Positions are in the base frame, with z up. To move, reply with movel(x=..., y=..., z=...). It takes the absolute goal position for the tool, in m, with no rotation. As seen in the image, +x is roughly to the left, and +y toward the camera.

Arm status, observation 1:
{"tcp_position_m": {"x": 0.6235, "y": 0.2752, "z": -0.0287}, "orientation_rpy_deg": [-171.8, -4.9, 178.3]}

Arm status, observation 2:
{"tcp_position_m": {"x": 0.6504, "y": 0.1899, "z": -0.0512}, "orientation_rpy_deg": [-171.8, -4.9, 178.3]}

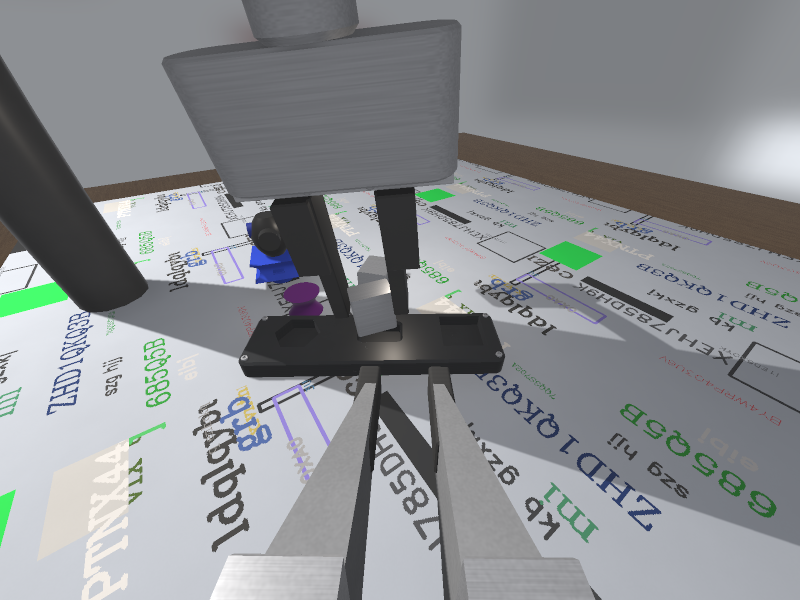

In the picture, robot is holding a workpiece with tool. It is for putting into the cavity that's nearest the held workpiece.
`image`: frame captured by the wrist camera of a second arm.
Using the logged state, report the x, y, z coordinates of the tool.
{"x": 0.6504, "y": 0.1899, "z": -0.0512}
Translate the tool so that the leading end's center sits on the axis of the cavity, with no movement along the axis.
movel(x=0.6470, y=0.1922, z=-0.0512)
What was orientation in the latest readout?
[-171.8, -4.9, 178.3]
